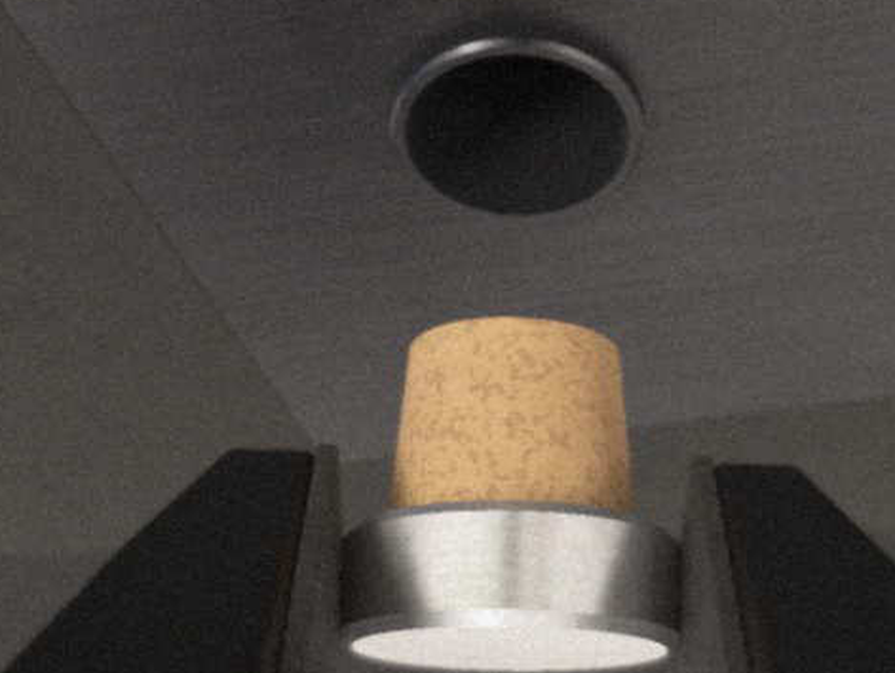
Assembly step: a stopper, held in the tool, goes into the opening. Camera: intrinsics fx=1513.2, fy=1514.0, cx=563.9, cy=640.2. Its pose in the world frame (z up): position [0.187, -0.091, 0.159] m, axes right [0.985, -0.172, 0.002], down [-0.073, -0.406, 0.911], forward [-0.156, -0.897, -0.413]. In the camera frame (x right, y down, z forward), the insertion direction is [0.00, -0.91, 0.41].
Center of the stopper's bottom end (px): (514, 354)
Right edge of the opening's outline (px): (629, 143)
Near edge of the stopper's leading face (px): (515, 317)
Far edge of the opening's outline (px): (516, 215)
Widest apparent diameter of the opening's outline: 225 px
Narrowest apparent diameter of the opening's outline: 160 px
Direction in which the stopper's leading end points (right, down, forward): [0.01, -0.99, 0.15]
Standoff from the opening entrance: 0.0218 m
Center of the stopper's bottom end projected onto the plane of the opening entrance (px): (517, 138)
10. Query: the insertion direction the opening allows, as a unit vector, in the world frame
[0.00, 0.00, -1.00]
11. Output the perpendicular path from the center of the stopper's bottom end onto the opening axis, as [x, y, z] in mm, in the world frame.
[-0.1, -0.2, 0.0]
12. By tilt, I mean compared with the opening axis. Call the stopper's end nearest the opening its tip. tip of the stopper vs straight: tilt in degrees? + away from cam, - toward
-16°
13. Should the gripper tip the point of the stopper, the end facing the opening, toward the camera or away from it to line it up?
Away from it
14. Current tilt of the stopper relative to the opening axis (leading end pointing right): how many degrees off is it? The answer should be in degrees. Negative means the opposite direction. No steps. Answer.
0
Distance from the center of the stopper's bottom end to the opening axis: 0.0002 m
